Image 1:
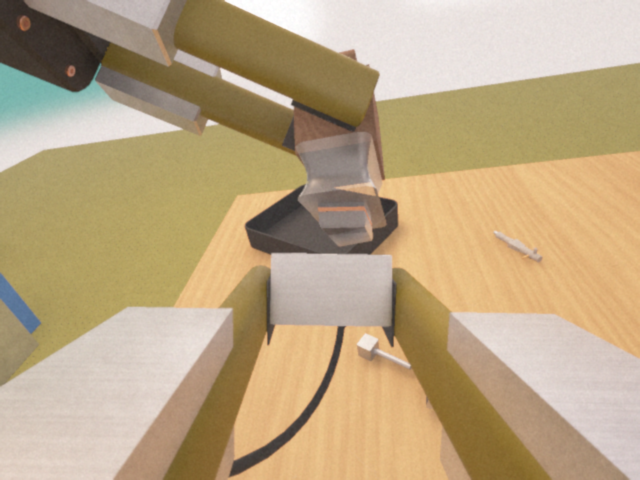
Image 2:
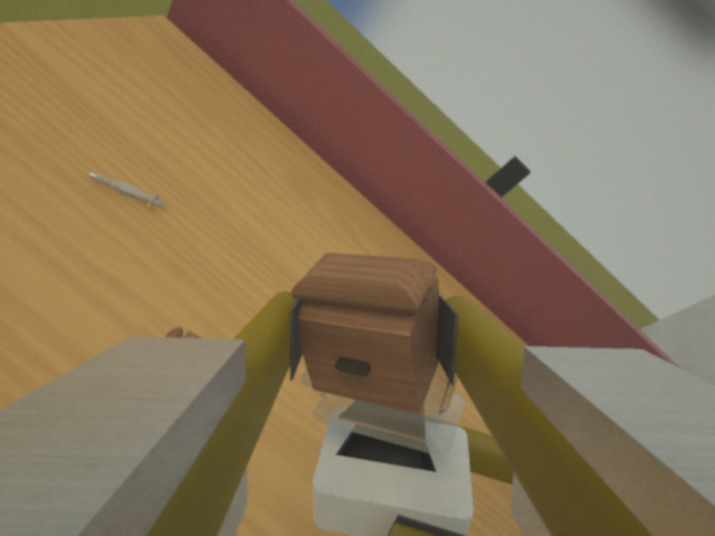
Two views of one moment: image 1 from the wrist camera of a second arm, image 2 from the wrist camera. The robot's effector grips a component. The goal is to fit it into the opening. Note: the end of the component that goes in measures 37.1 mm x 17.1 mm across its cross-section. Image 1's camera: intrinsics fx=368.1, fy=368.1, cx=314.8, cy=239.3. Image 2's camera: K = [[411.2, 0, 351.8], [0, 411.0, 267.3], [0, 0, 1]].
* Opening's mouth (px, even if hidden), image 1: (342, 256)
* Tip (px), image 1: (349, 236)
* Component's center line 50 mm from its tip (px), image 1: (341, 130)
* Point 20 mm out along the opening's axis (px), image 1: (343, 209)
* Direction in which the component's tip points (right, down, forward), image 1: [0.05, 0.97, -0.24]
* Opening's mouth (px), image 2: (387, 442)
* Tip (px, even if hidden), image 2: (389, 423)
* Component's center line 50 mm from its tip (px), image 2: (372, 331)
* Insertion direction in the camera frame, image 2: [-0.02, 0.88, 0.47]
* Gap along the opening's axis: 8.4 mm
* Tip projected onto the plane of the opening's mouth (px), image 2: (388, 437)
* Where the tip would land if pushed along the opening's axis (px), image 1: (349, 256)
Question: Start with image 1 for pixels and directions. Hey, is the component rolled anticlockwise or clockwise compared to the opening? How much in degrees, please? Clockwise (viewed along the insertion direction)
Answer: Clockwise, 15 deg
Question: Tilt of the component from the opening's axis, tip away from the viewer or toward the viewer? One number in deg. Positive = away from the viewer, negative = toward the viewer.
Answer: -10
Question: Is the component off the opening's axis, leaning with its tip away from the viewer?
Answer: No
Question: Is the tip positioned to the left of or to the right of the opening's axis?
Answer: Right
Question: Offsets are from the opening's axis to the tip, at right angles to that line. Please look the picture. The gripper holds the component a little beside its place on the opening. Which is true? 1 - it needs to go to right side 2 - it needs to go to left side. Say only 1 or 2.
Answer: 2
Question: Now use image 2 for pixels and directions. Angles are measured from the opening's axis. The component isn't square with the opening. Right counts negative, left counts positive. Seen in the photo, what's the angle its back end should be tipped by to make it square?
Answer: -10°
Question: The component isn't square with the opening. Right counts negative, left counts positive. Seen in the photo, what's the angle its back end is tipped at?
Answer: 10°
